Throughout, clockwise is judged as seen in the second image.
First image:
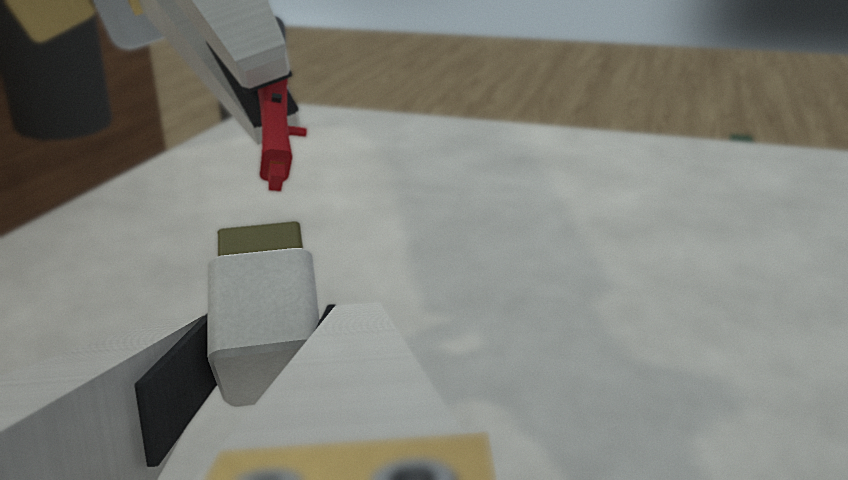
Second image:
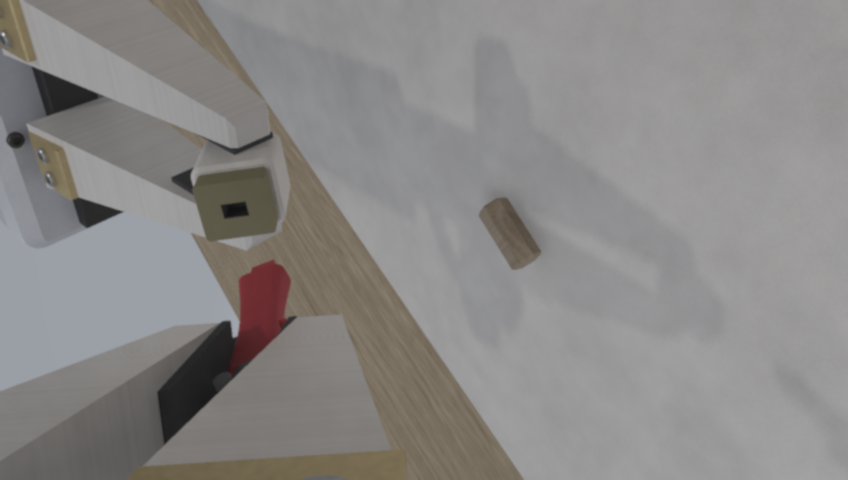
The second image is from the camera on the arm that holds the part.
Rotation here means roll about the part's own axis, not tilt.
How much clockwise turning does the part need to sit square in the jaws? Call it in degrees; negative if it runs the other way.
16
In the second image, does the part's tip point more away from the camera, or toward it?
away
